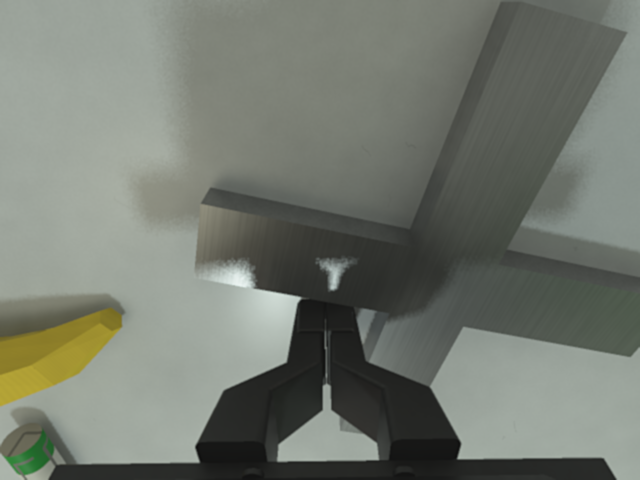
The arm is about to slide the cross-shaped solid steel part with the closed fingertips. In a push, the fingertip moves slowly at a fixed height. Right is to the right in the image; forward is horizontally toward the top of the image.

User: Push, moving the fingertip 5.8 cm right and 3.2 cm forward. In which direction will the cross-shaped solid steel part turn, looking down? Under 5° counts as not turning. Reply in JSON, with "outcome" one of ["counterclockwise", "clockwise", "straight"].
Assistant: {"outcome": "straight"}
